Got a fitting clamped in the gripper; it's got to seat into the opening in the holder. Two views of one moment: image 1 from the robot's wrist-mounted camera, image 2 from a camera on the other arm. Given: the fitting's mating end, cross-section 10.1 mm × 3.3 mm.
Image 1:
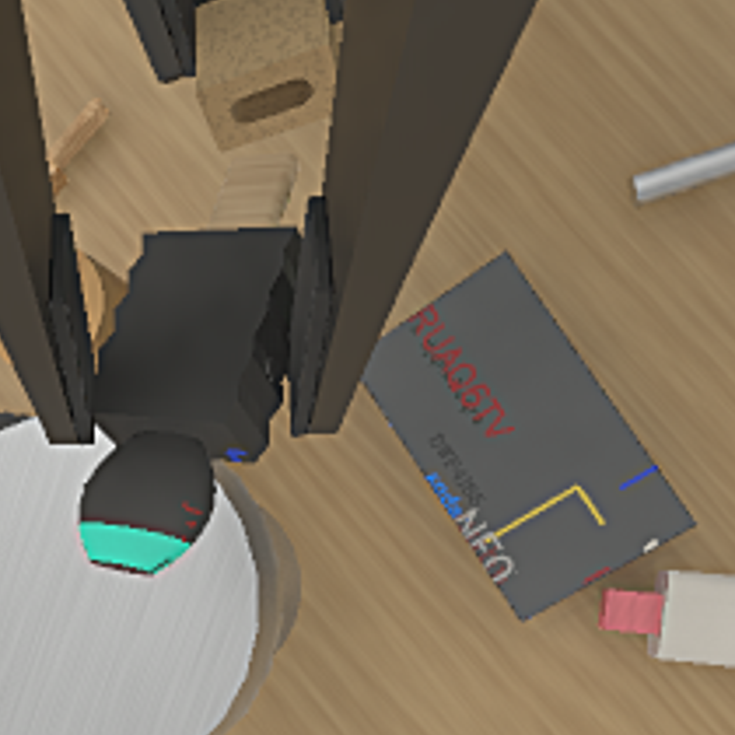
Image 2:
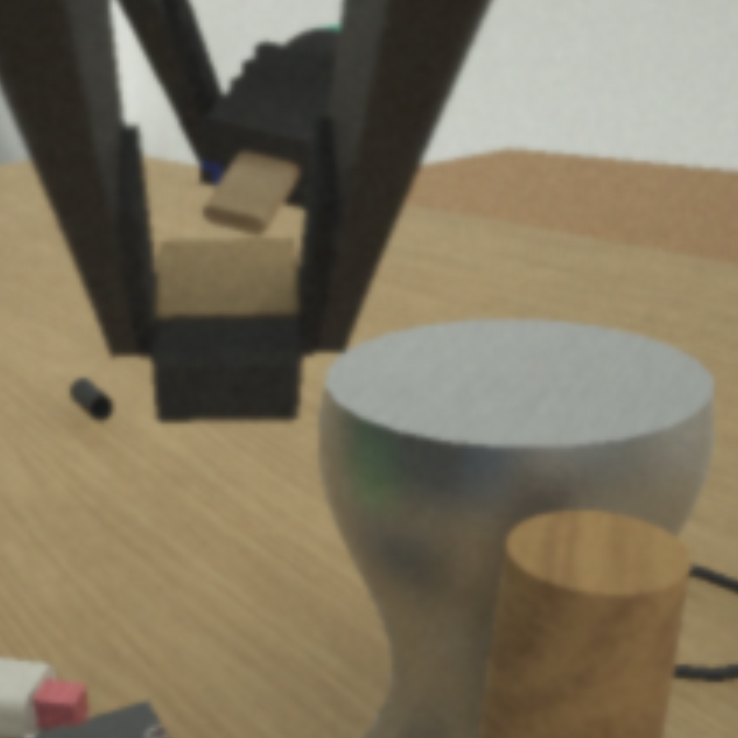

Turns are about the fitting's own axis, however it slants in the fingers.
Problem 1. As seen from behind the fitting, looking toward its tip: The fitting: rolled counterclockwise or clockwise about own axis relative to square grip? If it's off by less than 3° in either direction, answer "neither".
Counterclockwise
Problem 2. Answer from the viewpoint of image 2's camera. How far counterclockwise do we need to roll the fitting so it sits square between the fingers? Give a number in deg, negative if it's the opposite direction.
24
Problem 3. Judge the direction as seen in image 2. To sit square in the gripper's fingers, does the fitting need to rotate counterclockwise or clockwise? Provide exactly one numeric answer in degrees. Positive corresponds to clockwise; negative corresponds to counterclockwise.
-24
